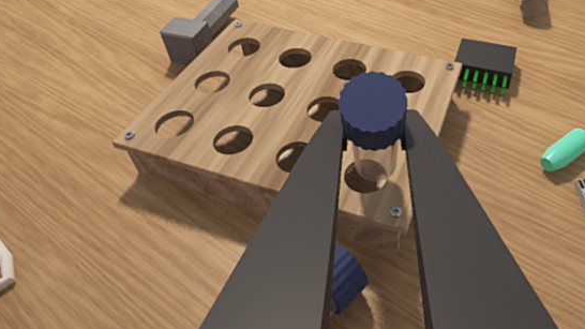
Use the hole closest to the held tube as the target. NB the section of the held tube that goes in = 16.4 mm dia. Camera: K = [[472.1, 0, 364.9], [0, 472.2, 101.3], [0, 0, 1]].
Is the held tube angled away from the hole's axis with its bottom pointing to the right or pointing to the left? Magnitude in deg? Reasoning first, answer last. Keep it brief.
Bottom at [375, 162]
50 mm back along its center line: [372, 101]
If it were straight, that would be at [374, 60]
The difference has a component of 3.1 px to the left
At about 3.27 px/mm, that's 3.1 / 3.27 = 0.9 mm
Its top leans asin(0.9 / 50) = 1° that way, so its bottom points to the right
Answer: 1 degree right
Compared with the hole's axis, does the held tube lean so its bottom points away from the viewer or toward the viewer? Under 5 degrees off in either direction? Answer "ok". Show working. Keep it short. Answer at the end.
If it were straight, the held tube would be seen about 40° from end-on
It's seen about 21° from end-on
Its top leans 40 - 21 = 19° toward the viewer, so its bottom points away from the viewer
Answer: away
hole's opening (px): [365, 175]
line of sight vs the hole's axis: 38 degrees
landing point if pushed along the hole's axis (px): [376, 176]
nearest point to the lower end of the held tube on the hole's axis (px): [364, 161]
